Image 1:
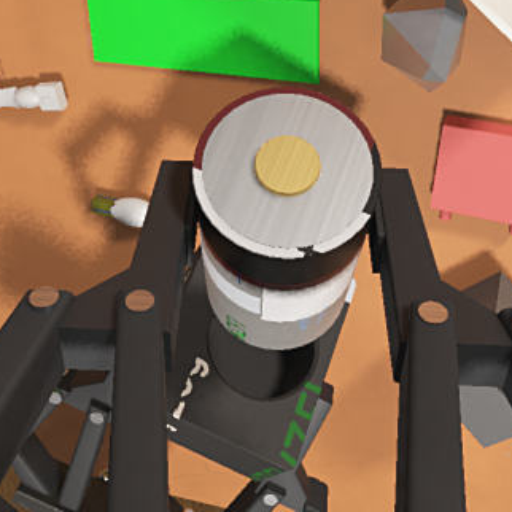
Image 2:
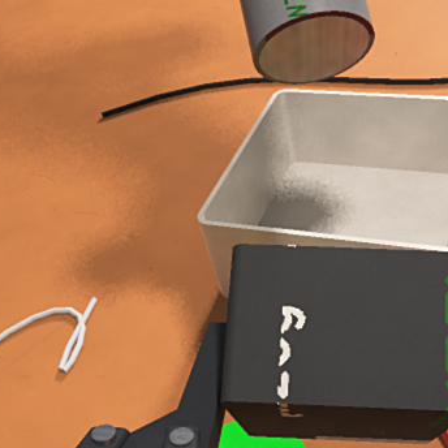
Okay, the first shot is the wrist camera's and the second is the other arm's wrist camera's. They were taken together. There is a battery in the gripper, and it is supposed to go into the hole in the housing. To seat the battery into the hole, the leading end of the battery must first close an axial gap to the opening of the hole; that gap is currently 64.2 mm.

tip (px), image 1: (276, 280)
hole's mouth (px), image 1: (263, 340)
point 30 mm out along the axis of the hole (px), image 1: (294, 314)
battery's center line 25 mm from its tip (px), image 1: (280, 241)
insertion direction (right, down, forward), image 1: [-0.25, 0.44, 0.86]
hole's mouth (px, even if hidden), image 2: (358, 293)
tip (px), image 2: (314, 51)
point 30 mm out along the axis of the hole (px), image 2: (361, 184)
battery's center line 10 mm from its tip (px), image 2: (306, 18)
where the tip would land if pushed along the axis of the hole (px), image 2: (302, 281)
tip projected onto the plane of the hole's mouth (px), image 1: (213, 343)
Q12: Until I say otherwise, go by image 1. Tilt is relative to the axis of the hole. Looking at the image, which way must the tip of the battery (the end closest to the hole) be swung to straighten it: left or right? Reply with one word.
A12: left
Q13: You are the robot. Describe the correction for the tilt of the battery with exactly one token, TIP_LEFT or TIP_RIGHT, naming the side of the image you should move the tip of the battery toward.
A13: TIP_LEFT
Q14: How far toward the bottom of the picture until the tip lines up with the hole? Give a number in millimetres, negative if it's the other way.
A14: -1.9
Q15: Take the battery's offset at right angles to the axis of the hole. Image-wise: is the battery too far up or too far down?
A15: Too far down
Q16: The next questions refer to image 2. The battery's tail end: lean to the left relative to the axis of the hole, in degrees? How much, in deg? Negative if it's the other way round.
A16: 14
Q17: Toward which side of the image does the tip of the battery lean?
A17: Right
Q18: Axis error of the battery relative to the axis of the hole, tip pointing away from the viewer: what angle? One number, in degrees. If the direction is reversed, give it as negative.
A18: 5
